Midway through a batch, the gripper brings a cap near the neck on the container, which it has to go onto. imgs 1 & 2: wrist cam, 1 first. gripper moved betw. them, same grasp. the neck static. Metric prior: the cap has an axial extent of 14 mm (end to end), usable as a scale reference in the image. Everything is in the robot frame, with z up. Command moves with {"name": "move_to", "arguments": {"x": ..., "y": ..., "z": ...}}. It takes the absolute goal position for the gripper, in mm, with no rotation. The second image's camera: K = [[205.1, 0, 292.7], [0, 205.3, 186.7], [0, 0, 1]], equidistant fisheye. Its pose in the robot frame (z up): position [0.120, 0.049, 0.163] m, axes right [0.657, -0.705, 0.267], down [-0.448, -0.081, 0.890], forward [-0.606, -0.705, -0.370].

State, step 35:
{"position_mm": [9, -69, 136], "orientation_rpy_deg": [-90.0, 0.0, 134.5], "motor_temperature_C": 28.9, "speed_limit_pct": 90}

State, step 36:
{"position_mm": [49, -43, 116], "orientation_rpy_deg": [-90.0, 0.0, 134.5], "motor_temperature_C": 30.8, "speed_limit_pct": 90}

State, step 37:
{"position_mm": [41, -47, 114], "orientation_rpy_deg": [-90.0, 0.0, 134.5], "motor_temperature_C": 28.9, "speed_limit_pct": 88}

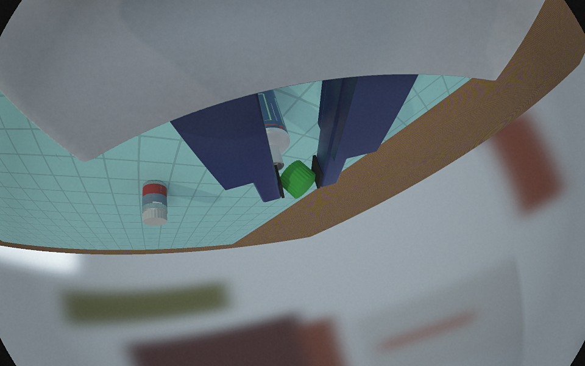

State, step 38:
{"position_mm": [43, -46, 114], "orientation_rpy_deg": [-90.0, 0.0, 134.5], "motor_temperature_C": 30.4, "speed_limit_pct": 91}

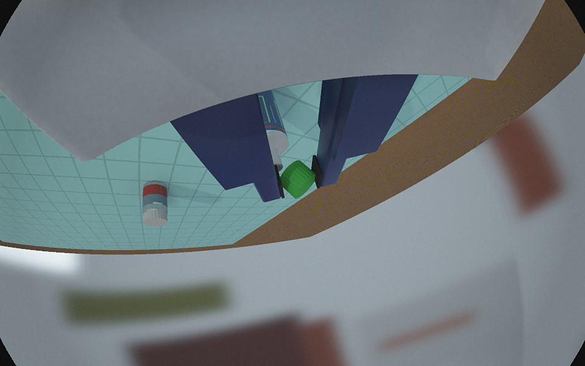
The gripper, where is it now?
[43, -46, 114]
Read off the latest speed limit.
91%
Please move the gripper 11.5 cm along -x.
{"name": "move_to", "arguments": {"x": -72, "y": -46, "z": 114}}
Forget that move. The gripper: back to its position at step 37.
{"name": "move_to", "arguments": {"x": 41, "y": -47, "z": 114}}
